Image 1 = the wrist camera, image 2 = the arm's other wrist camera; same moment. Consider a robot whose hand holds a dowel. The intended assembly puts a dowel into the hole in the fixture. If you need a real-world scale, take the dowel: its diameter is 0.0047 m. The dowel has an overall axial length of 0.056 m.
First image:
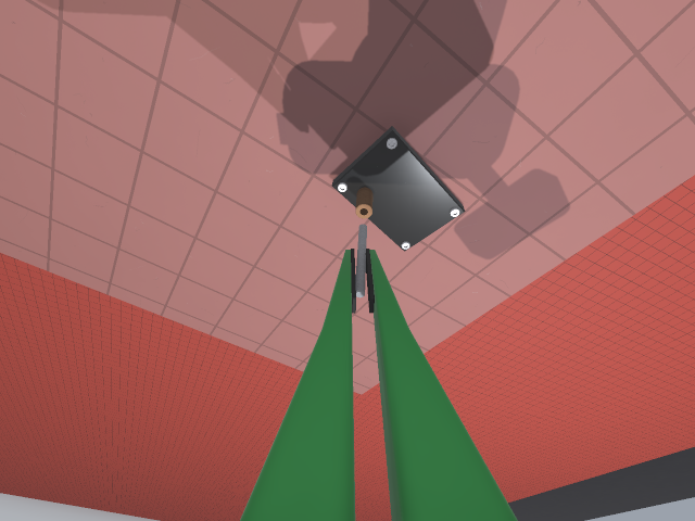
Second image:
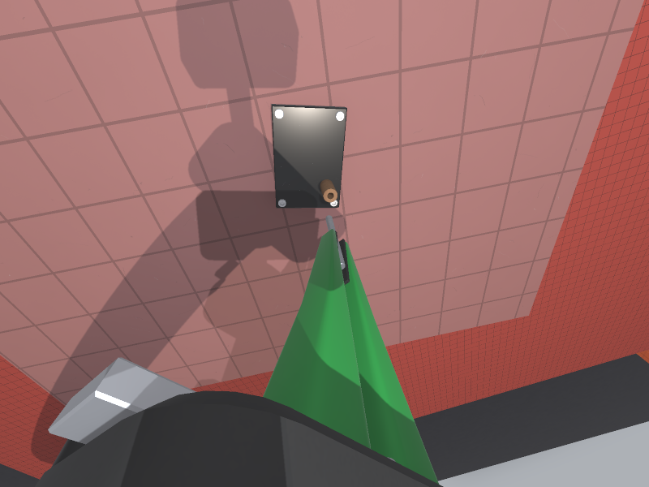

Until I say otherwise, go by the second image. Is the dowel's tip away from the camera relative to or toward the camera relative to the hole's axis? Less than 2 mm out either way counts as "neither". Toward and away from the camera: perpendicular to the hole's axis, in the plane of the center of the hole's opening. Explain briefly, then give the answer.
The second image: tip at [328, 217], hole at [330, 195]
The first image: tip at [363, 226], hole at [363, 211]
Let g be the gap along the axis, d the offset away from the second image's camera, and s the offset to the right in the second image
s ≈ -6.9 mm
In the second image it looks 13.7 mm out along the axis: 0.4 g + 0.91 d + 0.04 s = 13.7
In the first image it looks 8.7 mm out along the axis: 0.54 g - 0.32 d + 0.78 s = 8.7
Solving: g = 27.9 mm, d = 3.1 mm
So: away
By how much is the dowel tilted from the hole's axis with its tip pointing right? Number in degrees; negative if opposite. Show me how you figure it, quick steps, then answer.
Tip at [328, 217]
10 mm back along its center line: [330, 224]
If it were straight, that would be at [330, 224]
The difference has a component of 0.5 px left
At about 1.48 px/mm, that's 0.5 / 1.48 = 0.3 mm
Its tail end leans asin(0.3 / 10) = 2° that way, so its tip points right
So: 2
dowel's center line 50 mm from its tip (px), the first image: [360, 285]
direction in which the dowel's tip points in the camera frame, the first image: [0.06, -0.62, 0.78]
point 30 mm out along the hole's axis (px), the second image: [337, 212]
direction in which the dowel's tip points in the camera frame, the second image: [-0.11, -0.54, 0.83]
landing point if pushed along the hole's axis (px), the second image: [323, 202]
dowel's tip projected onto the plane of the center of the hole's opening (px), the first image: [364, 201]
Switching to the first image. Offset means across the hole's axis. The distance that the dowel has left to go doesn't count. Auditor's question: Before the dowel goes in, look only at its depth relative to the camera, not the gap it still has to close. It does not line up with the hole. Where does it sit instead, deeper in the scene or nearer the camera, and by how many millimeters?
Nearer the camera, 7.5 mm
